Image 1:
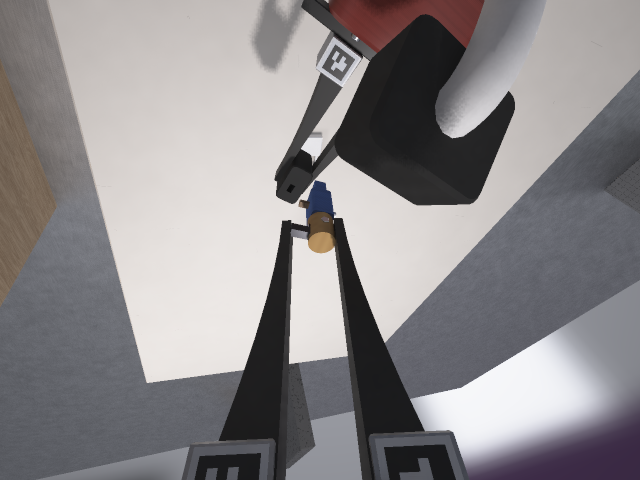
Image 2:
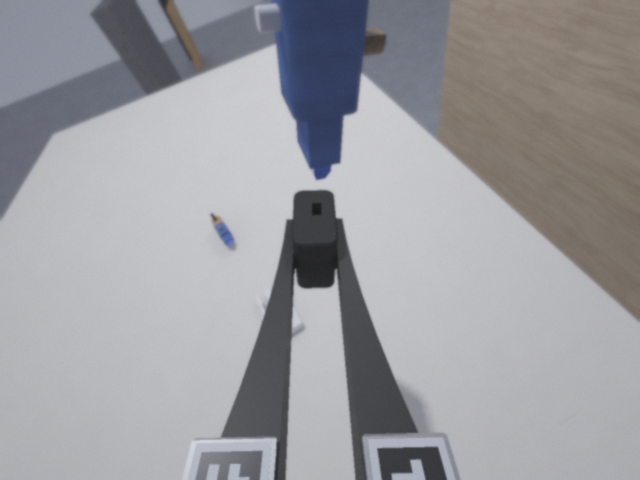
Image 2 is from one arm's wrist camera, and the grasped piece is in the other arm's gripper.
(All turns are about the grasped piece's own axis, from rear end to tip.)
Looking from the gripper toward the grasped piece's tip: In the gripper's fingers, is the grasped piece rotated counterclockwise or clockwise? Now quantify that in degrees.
clockwise, 18.6°
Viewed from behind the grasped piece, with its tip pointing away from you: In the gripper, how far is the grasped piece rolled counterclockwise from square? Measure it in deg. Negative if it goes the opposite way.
-18.6
